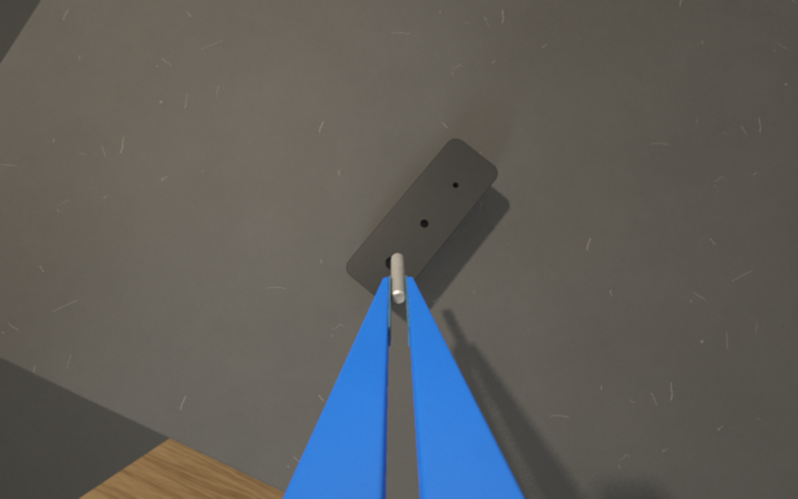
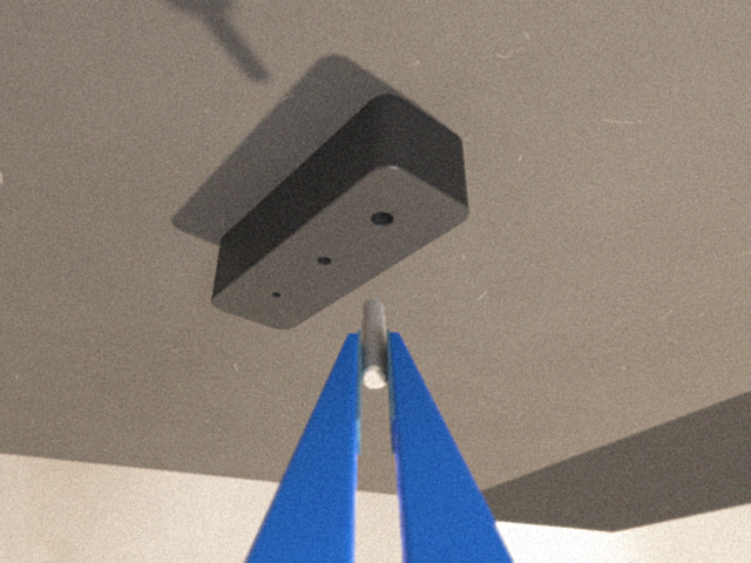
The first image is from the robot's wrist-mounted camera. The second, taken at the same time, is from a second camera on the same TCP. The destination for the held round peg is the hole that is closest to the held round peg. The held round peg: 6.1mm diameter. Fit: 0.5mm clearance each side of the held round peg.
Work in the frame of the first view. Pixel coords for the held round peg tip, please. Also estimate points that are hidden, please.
(397, 258)

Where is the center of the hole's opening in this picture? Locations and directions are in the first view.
(391, 263)

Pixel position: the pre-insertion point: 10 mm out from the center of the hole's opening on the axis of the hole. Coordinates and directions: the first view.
(392, 261)

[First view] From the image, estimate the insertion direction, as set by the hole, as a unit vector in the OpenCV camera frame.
[-0.02, 0.12, 0.99]

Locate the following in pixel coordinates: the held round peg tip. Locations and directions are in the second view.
(372, 307)

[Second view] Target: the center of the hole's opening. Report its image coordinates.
(382, 219)

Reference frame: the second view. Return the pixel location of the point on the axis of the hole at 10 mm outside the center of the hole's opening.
(382, 247)

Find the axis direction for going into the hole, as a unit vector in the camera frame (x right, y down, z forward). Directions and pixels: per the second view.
[0.00, -0.86, 0.51]

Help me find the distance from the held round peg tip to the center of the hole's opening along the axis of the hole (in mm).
30.1 mm

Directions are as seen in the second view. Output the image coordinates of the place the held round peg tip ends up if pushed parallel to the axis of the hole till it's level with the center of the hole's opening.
(373, 219)

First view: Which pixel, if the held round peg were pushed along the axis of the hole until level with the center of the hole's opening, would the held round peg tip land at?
(396, 263)

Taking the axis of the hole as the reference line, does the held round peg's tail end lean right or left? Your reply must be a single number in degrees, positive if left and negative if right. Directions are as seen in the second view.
-0.9

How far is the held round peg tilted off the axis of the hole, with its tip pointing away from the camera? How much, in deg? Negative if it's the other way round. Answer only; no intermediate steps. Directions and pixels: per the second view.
33.0

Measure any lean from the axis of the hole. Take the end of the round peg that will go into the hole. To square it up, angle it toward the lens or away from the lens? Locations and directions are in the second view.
Toward the lens

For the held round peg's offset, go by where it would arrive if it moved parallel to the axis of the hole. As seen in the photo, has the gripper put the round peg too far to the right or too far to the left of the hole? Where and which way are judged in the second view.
It has put it too far to the left.
